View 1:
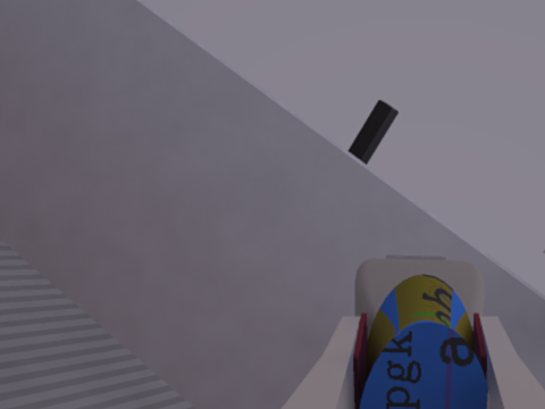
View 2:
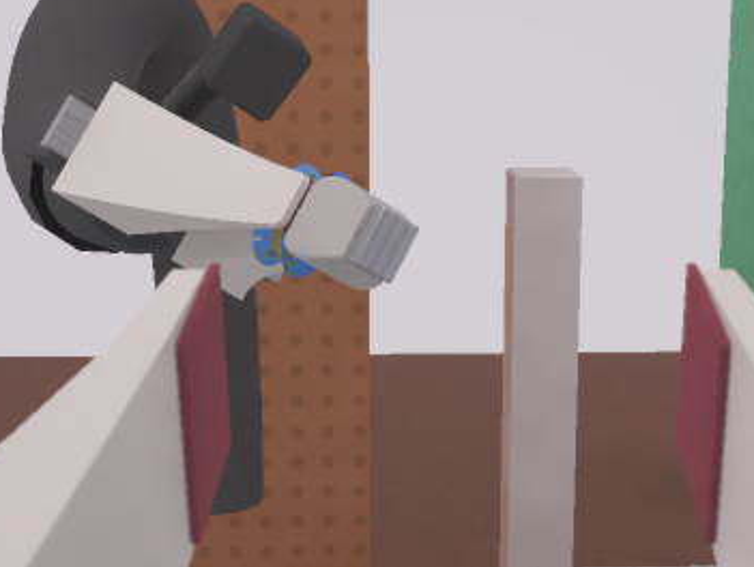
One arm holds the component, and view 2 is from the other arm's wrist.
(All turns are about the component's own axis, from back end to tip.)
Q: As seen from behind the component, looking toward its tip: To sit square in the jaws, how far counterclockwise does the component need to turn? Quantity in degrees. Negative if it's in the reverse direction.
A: +2
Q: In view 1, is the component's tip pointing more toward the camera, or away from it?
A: away
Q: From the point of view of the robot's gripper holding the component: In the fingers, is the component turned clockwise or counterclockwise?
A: clockwise
